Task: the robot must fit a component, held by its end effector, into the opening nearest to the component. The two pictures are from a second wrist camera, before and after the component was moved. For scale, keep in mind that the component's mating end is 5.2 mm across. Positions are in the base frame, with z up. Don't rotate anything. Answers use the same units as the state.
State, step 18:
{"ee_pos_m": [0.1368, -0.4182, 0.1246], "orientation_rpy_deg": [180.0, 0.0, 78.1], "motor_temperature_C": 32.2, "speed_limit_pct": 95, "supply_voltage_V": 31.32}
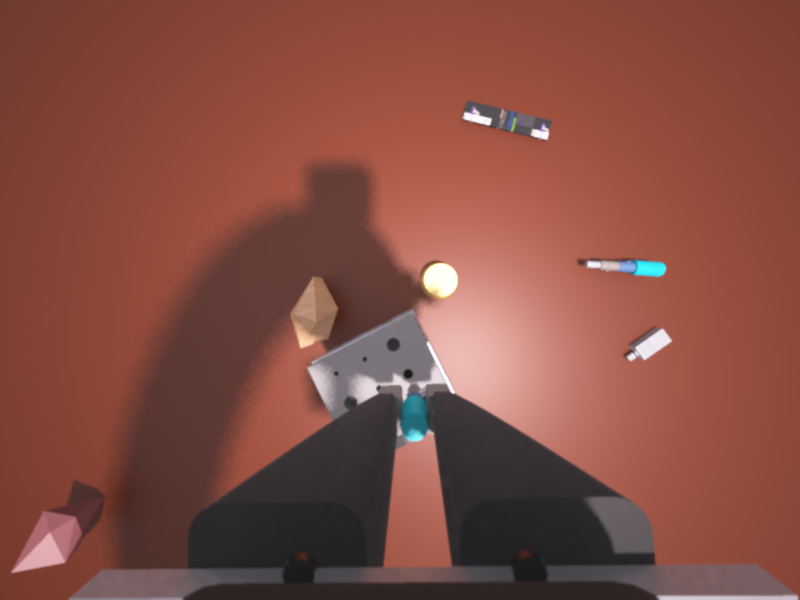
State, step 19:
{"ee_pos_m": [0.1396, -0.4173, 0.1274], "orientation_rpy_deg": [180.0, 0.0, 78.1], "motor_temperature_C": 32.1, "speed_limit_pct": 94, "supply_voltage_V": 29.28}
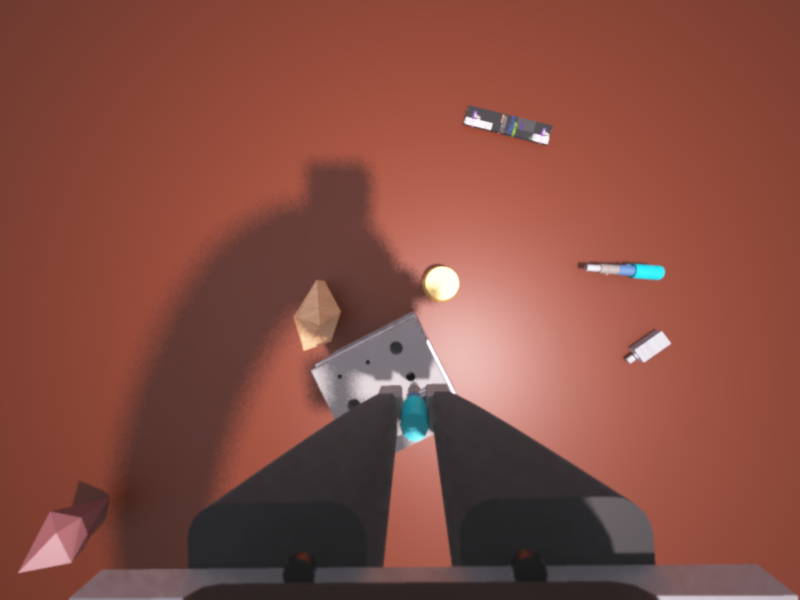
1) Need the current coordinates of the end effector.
[0.1396, -0.4173, 0.1274]

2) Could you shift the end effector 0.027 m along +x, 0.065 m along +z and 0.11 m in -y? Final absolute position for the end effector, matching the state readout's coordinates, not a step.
[0.1666, -0.5273, 0.1924]

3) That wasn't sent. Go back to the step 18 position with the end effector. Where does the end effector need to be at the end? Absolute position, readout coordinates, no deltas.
[0.1368, -0.4182, 0.1246]
